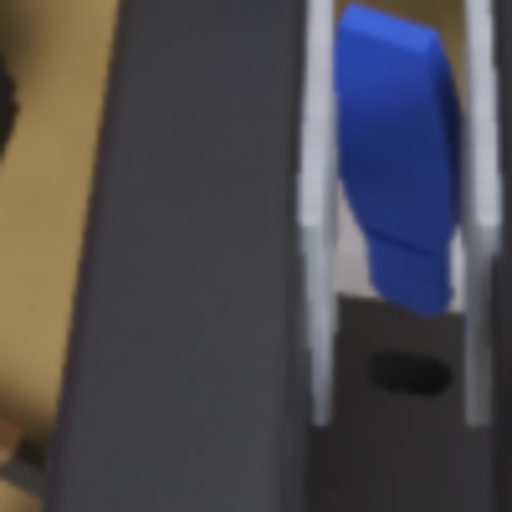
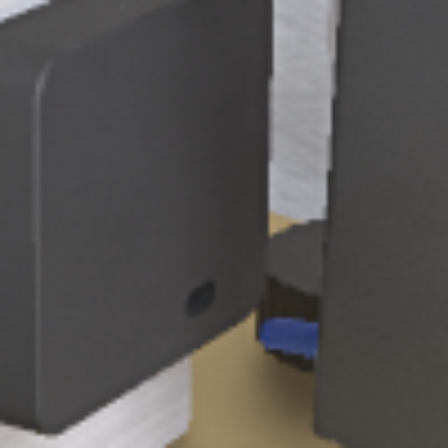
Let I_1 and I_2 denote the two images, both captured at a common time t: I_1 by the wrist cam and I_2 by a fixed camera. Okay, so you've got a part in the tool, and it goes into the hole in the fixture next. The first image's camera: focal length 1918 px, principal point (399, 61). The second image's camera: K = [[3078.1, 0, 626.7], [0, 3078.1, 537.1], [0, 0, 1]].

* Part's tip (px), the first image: (412, 289)
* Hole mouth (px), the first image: (408, 373)
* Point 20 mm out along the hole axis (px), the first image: (403, 252)
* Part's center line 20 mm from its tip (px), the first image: (399, 159)
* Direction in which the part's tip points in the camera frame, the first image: [0.05, 0.59, 0.80]
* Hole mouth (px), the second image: (200, 299)
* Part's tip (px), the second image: (273, 332)
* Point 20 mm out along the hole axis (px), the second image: (337, 331)
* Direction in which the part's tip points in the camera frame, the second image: [-0.93, -0.19, 0.32]
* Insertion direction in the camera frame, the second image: [-0.92, -0.23, 0.32]
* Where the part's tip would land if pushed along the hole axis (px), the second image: (200, 315)
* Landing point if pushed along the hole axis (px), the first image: (414, 352)

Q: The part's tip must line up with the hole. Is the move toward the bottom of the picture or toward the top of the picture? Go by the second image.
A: Up

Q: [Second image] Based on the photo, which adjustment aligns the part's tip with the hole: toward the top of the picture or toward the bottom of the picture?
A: Up

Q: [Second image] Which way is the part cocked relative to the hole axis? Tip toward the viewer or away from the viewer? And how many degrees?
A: 0°

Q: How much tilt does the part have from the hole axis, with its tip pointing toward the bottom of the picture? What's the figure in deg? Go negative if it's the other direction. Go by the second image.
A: 2

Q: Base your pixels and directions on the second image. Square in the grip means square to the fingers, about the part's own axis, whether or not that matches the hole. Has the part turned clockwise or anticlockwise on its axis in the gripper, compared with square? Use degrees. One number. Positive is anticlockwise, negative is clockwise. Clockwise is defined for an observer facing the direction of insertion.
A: -25

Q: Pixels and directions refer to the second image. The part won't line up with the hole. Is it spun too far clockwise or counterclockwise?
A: It's spun 14° too far clockwise.

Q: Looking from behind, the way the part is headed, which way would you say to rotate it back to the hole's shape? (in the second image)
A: Counterclockwise.

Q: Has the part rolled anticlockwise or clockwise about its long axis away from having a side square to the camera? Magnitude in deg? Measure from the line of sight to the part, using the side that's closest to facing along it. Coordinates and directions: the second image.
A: Hard to tell from this view: probably between 13° clockwise and 24° anticlockwise. I'd look again from closer, or from another side.

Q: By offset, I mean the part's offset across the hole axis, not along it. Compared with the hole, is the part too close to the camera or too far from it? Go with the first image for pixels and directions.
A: Too far
